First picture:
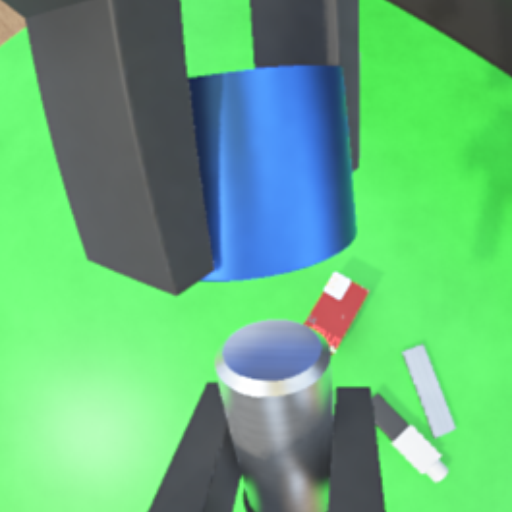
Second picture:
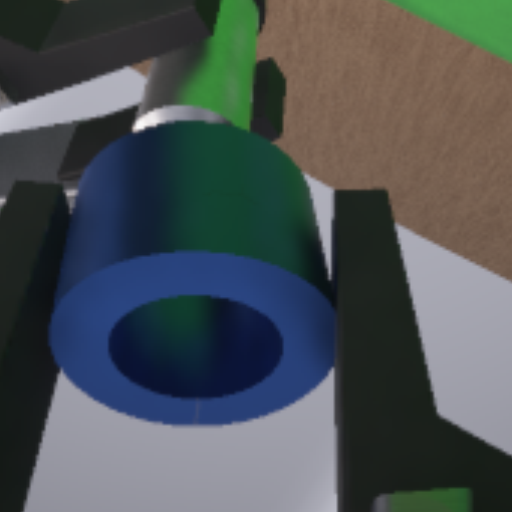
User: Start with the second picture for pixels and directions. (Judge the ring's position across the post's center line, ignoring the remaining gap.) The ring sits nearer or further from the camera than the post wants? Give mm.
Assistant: Nearer, 4 mm.
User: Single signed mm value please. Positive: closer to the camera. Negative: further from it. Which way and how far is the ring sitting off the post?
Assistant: 4
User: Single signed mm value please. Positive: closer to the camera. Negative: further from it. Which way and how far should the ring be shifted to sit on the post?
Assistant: -4
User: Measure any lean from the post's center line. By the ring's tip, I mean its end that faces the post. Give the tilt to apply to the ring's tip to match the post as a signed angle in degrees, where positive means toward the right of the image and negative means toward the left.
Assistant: +6°
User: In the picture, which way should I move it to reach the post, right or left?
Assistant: left
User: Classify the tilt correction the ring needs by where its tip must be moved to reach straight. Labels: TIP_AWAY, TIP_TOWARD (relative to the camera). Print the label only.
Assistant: TIP_TOWARD
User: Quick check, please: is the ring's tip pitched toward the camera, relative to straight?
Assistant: No
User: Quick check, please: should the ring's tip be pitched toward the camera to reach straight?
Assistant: Yes
